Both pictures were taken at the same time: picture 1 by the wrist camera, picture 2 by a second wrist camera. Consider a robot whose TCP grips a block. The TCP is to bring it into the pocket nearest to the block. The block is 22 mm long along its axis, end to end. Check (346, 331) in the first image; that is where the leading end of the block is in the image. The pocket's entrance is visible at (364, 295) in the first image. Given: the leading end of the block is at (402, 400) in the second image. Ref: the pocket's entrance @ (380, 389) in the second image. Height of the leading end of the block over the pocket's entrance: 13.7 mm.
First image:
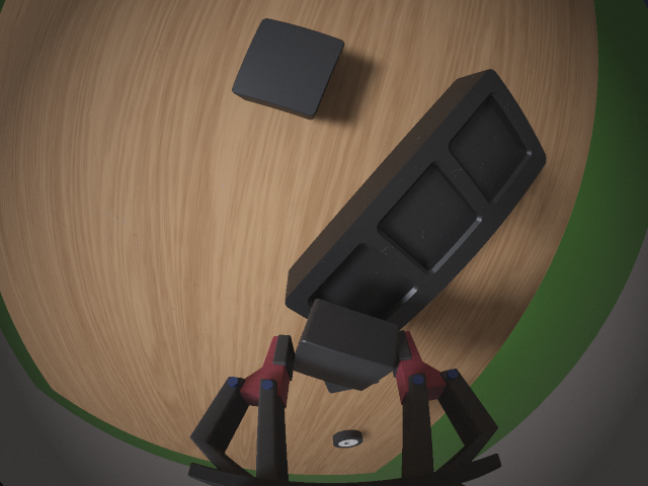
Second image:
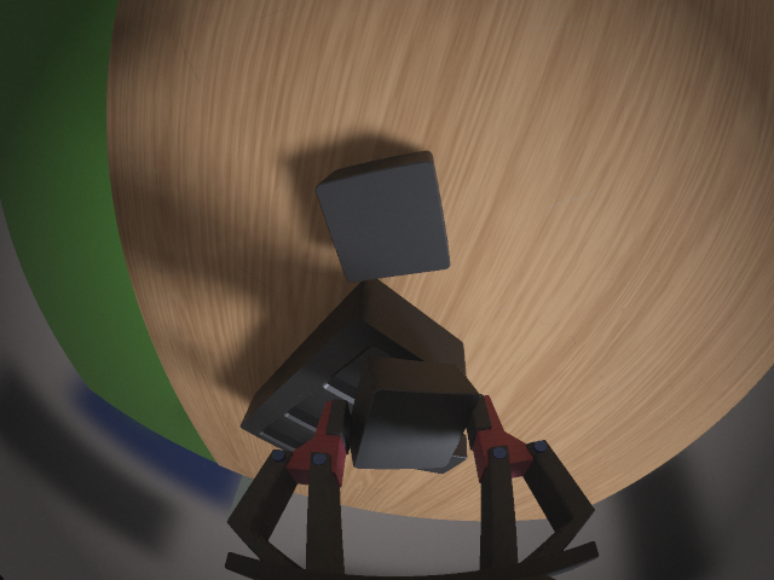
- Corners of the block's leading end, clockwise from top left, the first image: (316, 297), (400, 324), (368, 355), (302, 334)
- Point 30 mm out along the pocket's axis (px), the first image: (378, 334)
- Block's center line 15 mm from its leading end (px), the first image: (339, 357)
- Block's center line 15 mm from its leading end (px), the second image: (411, 423)
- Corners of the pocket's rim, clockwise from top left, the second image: (324, 385), (372, 348), (441, 390), (387, 419)
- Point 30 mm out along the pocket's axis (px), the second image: (371, 443)
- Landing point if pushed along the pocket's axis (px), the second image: (404, 376)
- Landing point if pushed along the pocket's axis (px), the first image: (342, 314)
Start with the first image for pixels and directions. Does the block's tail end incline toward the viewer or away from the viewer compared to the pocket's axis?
Away
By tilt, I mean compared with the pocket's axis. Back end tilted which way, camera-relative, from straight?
Away from the camera.
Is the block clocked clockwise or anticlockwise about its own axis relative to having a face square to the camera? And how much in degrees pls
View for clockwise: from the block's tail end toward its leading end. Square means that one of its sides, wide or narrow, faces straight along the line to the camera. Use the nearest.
11° clockwise
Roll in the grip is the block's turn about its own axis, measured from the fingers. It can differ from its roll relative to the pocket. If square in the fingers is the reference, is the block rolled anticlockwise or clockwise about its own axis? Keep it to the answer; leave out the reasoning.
Clockwise
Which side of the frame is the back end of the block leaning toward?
Left
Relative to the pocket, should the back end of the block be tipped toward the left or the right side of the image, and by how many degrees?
Toward the right side, 22 degrees
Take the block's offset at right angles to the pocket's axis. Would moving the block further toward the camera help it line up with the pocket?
Yes
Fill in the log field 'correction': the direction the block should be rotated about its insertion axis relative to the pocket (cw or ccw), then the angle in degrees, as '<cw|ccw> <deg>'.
cw 24
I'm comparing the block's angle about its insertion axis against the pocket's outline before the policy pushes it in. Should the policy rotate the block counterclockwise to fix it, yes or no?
No.
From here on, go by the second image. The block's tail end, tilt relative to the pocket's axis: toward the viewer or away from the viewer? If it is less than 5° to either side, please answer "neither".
Toward
